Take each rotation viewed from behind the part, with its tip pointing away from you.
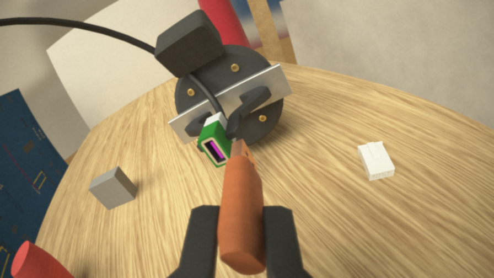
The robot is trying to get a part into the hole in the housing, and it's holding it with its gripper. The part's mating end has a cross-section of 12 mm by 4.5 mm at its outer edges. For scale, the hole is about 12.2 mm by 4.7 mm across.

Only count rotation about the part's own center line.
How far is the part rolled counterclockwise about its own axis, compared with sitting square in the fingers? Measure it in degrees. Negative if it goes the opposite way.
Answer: 27
